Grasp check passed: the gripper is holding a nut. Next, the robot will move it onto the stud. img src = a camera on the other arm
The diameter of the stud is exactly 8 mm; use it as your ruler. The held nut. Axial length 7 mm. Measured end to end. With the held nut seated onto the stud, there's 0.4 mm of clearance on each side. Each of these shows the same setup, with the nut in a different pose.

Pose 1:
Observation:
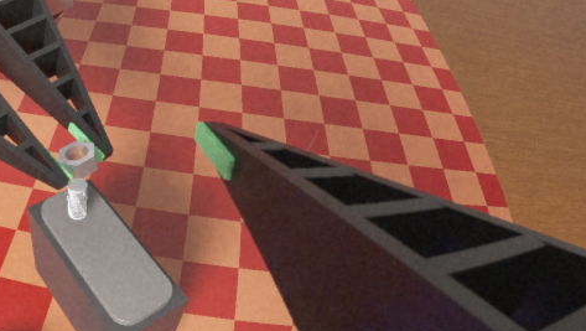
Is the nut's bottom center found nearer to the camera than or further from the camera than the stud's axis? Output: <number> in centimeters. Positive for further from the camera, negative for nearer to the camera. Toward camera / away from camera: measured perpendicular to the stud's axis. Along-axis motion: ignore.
-0.17

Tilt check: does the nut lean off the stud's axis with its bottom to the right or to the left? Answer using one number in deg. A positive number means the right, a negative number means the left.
12

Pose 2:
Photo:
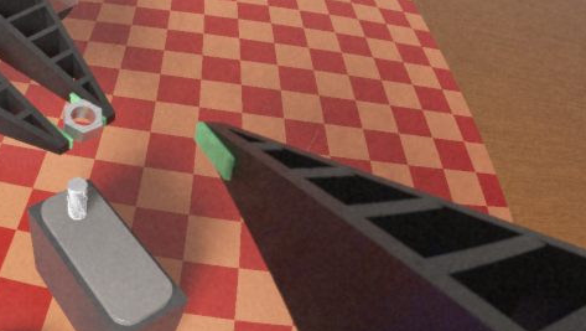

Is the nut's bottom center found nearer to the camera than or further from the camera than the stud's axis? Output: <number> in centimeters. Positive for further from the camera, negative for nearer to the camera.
0.51

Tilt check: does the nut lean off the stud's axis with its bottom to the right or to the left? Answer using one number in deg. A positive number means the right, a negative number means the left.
-7

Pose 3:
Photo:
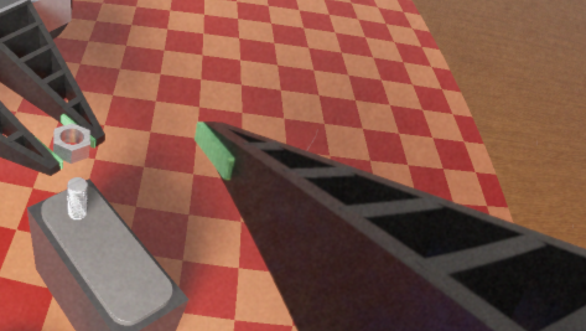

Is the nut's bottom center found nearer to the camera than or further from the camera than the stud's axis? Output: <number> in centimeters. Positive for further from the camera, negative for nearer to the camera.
0.24

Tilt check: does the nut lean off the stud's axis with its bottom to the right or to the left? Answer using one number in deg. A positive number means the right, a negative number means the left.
-4

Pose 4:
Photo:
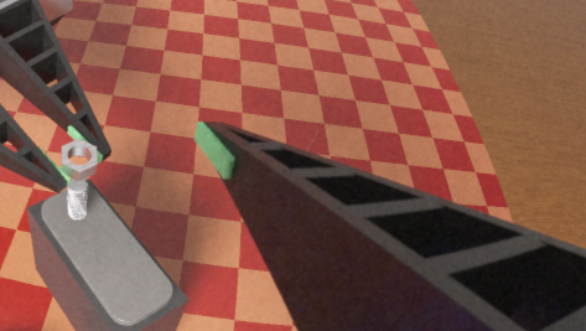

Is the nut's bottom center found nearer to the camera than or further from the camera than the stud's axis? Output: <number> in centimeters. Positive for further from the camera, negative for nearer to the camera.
0.15

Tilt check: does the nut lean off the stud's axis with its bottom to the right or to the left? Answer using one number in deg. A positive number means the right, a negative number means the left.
-4

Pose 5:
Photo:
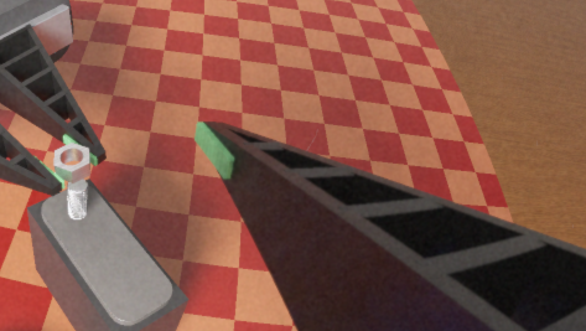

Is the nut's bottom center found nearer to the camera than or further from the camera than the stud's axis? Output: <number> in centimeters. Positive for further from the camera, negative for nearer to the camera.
0.09

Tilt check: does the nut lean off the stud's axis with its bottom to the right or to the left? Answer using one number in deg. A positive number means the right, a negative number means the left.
4

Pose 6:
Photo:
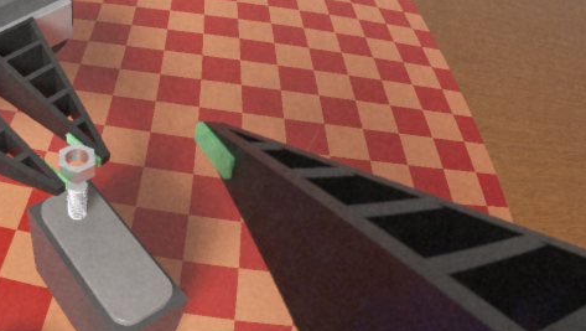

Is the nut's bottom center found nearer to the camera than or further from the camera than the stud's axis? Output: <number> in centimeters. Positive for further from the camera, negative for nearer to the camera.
0.00

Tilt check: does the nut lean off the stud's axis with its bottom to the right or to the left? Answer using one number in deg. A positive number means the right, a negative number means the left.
0

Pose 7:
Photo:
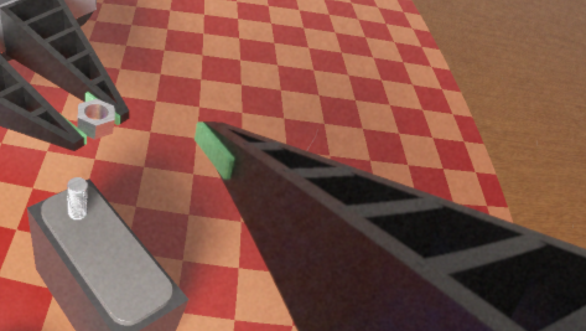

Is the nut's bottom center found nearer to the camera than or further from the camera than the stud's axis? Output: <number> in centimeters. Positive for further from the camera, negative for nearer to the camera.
0.70

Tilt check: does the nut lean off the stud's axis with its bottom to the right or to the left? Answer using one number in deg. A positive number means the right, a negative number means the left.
-4

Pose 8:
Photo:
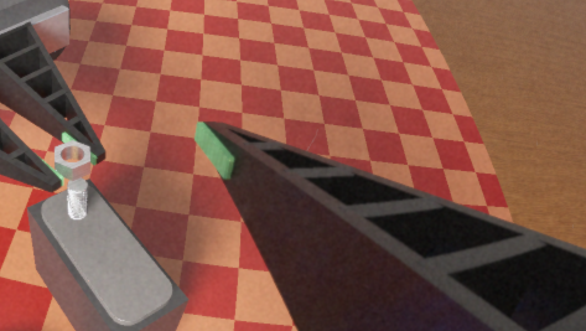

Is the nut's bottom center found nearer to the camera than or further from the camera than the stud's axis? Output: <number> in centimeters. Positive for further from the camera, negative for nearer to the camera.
-0.02

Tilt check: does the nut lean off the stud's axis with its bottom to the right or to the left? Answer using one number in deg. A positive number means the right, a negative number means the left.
-1
